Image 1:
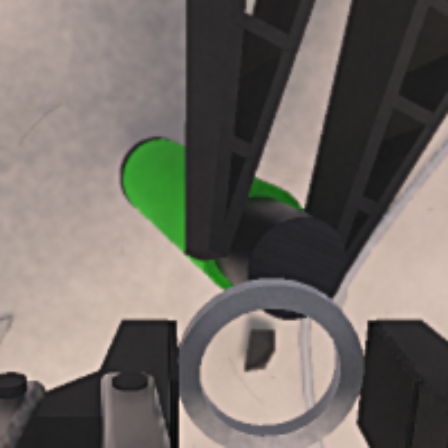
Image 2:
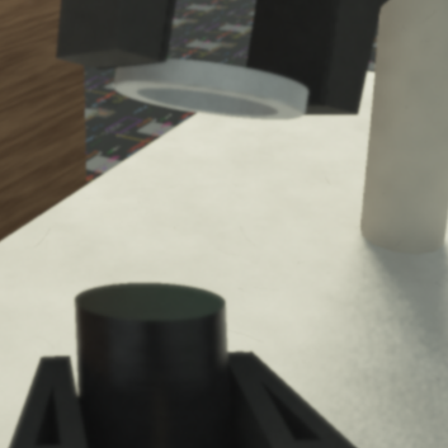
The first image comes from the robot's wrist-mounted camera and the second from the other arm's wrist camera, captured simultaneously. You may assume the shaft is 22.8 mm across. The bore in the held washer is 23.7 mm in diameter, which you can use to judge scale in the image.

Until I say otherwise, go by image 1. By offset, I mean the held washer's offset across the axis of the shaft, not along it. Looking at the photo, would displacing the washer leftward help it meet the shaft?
No

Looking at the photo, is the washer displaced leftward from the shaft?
Yes

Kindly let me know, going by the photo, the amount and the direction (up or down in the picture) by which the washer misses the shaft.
Down, 7.5 mm

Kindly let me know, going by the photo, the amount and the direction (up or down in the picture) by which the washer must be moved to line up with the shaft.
Up, 7.5 mm

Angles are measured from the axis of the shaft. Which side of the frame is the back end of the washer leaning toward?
Left

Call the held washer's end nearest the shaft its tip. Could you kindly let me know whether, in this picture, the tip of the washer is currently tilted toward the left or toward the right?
The tip is tilted toward the right.

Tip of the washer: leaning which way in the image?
Right
